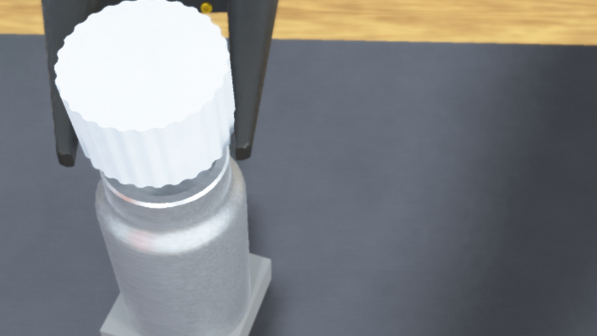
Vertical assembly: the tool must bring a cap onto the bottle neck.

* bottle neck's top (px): (164, 153)
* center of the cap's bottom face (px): (157, 121)
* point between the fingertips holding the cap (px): (155, 157)
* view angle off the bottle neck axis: 40°
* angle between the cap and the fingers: 101°
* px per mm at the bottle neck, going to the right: 2.9
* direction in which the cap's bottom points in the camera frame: [-0.02, 0.54, 0.84]
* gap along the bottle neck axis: 19 mm
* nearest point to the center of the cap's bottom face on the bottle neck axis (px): (158, 118)
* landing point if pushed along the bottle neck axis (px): (164, 156)
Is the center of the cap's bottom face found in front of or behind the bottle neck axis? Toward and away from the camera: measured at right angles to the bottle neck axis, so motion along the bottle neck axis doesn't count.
in front
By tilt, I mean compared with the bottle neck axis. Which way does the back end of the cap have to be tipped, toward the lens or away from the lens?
Away from the lens
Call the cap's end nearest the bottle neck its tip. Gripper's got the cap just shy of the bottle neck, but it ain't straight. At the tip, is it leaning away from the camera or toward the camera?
Away
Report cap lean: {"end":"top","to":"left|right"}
{"end":"top","to":"left"}
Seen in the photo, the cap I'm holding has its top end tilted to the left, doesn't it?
Yes
